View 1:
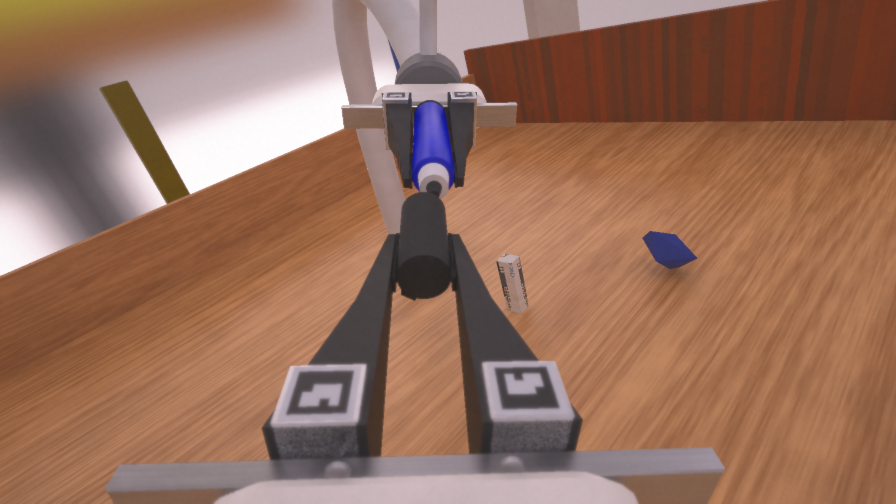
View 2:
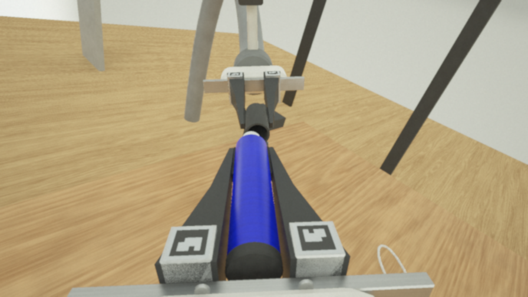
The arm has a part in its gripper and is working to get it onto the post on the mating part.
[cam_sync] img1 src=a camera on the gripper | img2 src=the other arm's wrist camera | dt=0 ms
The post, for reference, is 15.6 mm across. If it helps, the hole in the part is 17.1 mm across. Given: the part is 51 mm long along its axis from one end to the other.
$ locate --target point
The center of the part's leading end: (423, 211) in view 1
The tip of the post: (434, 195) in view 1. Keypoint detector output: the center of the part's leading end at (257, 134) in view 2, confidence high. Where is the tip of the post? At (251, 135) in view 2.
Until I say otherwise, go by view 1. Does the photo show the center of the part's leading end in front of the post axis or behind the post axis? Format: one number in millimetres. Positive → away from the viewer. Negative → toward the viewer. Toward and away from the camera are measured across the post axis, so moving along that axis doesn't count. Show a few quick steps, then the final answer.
View 1: leading end at (423, 211), post at (434, 195)
View 2: leading end at (257, 134), post at (251, 135)
Let g be the gap along the axis, d the offset away from view 1's camera, and s the offset to the right in view 1
s ≈ -5.3 mm
In view 1 it looks 7.0 mm out along the axis: 0.44 g + 0.9 d + 0.02 s = 7.0
In view 2 it looks 0.6 mm out along the axis: 0.42 g - 0.91 d + 0.01 s = 0.6
Solving: g = 9.1 mm, d = 3.5 mm
Final answer: 3.5
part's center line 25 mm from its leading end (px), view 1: (423, 240)
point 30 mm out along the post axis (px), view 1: (436, 227)
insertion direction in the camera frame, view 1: [-0.05, -0.55, 0.83]
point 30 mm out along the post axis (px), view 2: (250, 120)
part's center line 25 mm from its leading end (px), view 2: (256, 122)
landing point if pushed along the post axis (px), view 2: (257, 139)
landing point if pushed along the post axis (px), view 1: (423, 202)
